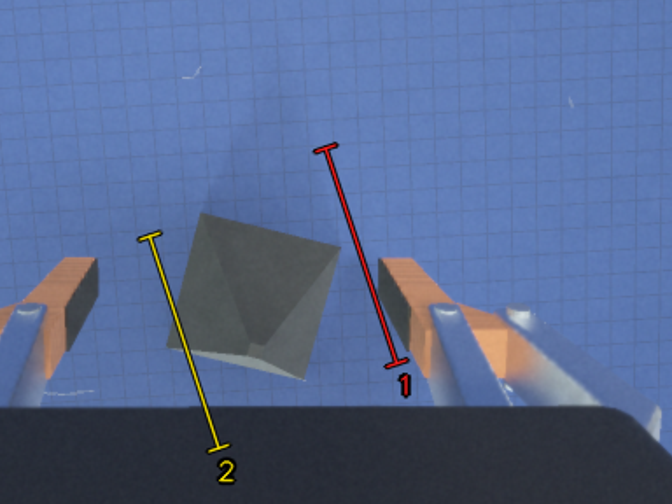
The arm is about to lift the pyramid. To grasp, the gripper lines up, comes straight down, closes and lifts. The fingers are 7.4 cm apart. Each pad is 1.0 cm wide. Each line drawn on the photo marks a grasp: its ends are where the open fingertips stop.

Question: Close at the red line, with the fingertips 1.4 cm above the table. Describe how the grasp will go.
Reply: The fingers miss it, and close on air.
